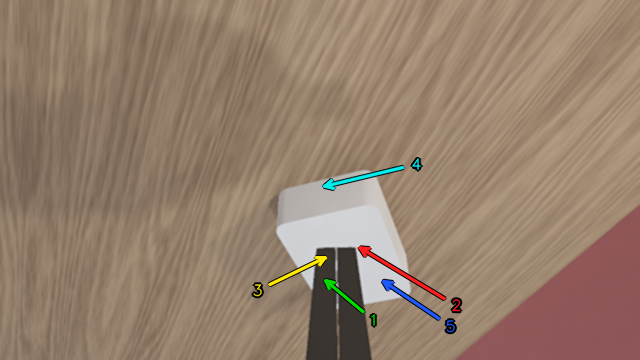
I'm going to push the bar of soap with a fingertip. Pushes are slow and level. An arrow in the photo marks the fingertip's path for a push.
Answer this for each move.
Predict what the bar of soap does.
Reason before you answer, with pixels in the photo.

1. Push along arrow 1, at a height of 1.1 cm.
Center of mass: (346, 245)
Path: (363, 311) to (325, 280)
Looking along the push, its line passes 3.4 cm left of the center of mass.
Pushing on the left turns it clockwise.
Answer: It slides, and turns clockwise by about 15° (seen from above).
